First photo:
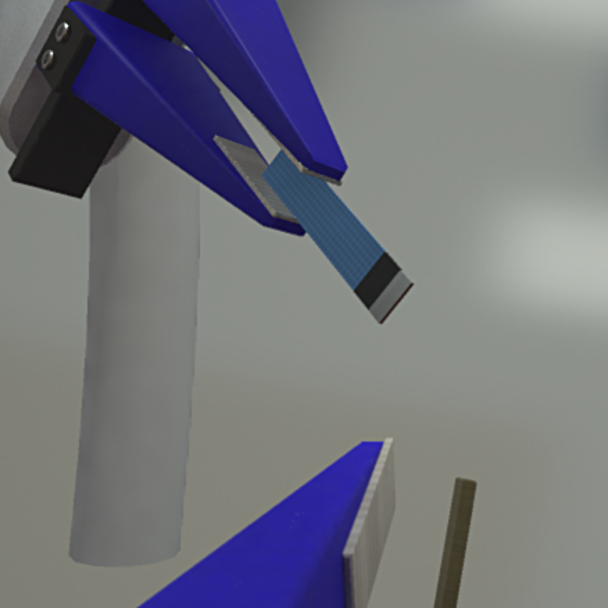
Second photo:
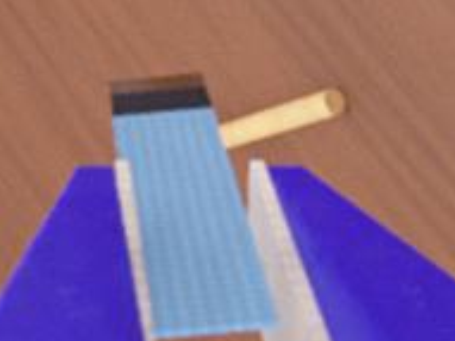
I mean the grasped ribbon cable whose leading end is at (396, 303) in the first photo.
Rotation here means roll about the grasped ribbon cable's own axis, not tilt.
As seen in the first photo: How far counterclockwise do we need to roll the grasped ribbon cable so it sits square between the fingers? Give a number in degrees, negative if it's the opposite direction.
6
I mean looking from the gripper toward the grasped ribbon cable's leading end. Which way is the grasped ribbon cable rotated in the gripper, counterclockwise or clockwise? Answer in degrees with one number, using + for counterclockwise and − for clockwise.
6
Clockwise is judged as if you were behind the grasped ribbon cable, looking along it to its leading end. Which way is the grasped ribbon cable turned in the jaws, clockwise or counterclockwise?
counterclockwise
